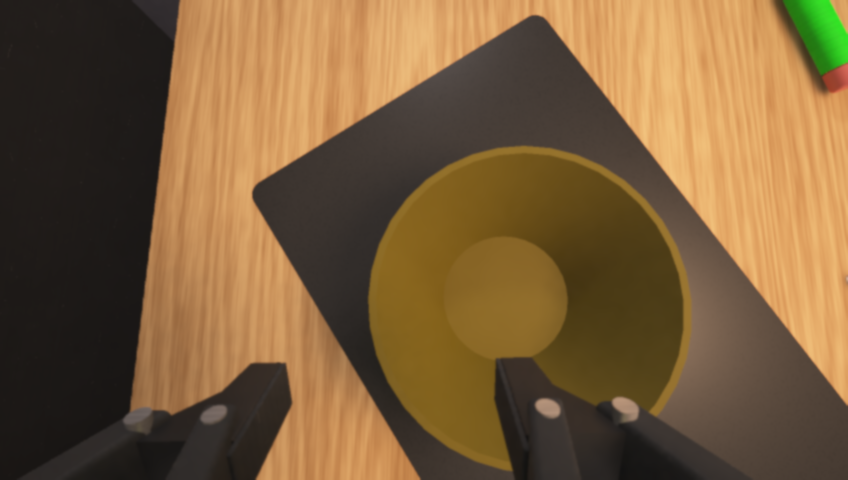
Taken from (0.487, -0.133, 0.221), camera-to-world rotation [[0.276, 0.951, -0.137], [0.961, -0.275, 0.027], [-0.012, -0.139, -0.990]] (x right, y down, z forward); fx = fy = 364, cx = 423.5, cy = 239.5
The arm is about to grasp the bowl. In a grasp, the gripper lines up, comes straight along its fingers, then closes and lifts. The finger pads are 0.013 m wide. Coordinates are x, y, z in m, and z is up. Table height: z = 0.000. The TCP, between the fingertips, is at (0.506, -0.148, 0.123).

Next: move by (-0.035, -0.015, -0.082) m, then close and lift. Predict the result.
It swings in the fingers, since they grip too far from its center of mass.
